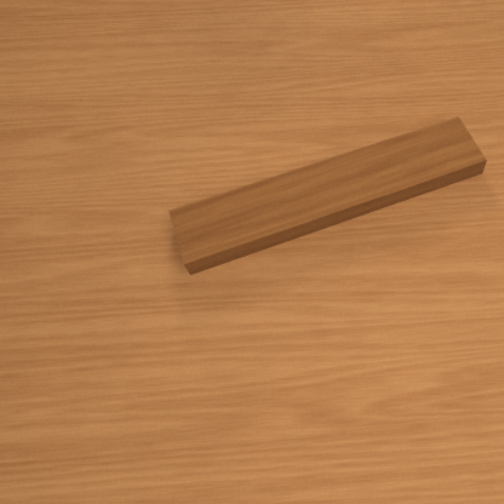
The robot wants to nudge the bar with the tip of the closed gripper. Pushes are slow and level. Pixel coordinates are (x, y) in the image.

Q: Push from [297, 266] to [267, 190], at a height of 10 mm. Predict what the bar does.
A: It slides, and turns clockwise by about 25° (seen from above).
